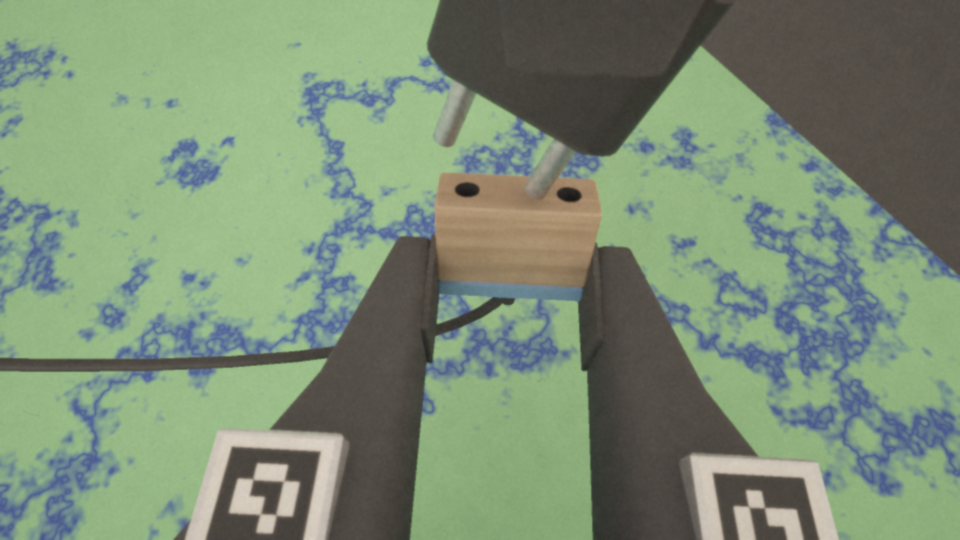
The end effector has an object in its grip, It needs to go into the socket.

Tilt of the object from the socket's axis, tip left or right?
left

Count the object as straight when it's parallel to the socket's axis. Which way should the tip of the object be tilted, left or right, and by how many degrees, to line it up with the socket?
Right, 19 degrees

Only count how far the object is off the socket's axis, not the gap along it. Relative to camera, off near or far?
Far

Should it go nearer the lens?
Yes

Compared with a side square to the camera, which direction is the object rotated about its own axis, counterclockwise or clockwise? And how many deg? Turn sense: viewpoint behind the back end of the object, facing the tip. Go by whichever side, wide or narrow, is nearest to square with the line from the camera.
clockwise, 2 degrees

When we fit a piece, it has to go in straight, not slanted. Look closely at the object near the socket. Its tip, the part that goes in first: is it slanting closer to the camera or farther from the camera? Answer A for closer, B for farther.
B

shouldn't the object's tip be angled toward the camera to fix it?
yes

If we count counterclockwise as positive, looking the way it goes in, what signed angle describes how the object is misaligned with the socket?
-18°

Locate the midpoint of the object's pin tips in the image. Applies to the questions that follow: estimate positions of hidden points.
[488, 166]

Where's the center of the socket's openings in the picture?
[518, 192]

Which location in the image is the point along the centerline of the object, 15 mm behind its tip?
[521, 103]

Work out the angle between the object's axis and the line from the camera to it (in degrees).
48 degrees

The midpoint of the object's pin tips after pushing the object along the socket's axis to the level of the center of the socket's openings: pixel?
[487, 185]

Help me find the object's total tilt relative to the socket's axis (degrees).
21 degrees
